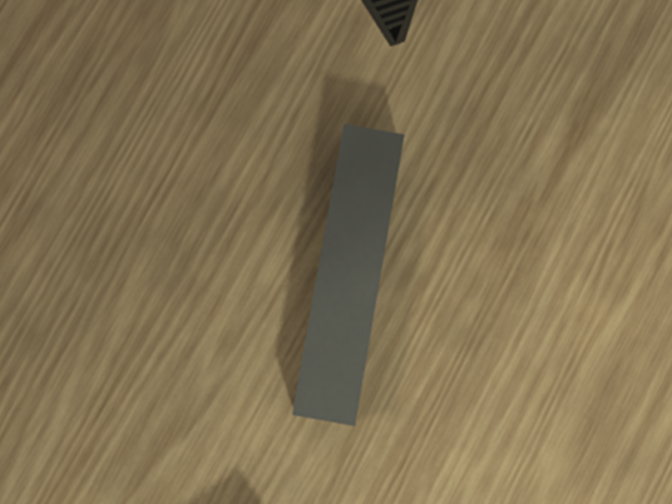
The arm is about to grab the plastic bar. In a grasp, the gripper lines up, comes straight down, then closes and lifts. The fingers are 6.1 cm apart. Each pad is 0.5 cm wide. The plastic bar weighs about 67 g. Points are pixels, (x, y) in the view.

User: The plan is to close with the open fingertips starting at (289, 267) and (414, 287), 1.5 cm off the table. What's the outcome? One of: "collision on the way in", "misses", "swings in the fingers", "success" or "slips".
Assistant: success
